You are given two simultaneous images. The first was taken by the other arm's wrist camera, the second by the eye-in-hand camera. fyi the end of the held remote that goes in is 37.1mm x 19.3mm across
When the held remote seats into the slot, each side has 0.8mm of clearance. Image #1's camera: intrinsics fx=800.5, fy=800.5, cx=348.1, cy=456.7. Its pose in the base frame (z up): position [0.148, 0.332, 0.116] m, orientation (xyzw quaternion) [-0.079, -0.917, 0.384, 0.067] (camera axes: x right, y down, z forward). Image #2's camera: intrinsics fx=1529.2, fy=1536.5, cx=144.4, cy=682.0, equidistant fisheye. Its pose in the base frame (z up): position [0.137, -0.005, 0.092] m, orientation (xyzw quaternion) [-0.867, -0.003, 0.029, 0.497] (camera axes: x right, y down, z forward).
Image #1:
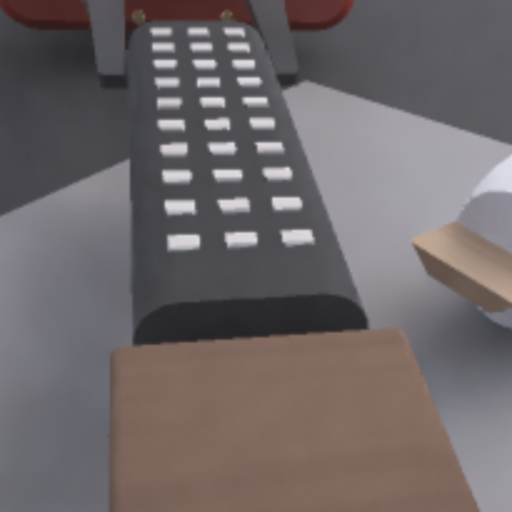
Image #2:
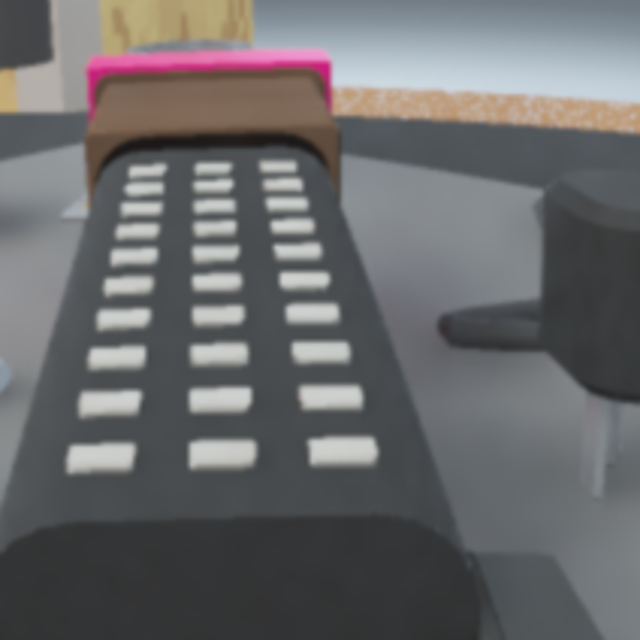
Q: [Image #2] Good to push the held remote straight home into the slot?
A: Yes. It's lined up and straight, so push it straight in.
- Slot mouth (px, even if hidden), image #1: [263, 400]
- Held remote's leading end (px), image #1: [254, 350]
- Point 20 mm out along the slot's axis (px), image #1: [248, 322]
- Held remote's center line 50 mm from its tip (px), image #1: [226, 203]
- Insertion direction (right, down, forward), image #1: [0.20, 0.69, -0.69]
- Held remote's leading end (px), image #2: [214, 209]
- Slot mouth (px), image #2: [214, 196]
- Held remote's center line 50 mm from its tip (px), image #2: [217, 300]
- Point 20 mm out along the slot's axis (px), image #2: [215, 224]
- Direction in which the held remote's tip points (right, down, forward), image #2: [0.03, -0.51, 0.86]
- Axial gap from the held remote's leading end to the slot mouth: 1.17 cm
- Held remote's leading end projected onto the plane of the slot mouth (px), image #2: [213, 193]
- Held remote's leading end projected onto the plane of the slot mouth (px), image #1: [263, 397]
